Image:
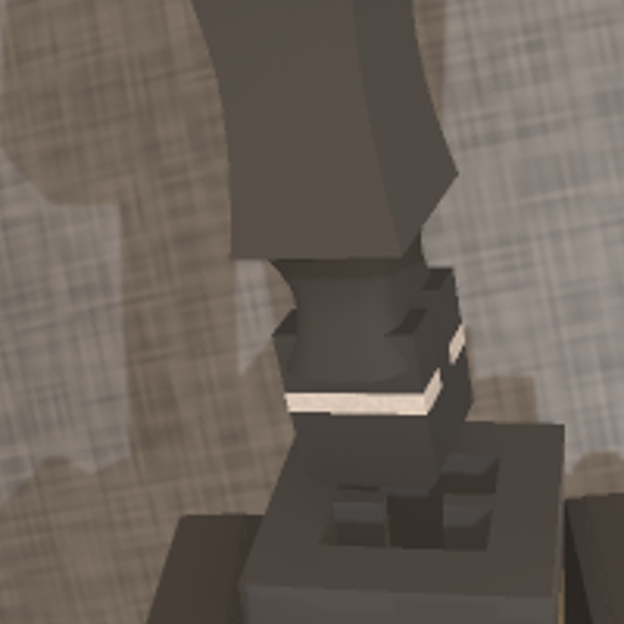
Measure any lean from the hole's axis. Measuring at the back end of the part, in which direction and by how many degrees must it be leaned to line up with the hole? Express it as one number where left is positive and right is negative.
-6°
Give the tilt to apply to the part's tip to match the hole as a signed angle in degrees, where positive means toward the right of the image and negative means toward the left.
-6°
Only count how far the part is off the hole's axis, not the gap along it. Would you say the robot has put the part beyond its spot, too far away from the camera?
Yes
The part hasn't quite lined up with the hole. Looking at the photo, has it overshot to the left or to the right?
It has overshot to the left.
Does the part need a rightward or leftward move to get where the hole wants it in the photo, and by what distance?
Rightward, 1 mm
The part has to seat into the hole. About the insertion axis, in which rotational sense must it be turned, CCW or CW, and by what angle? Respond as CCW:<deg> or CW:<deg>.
CCW:9
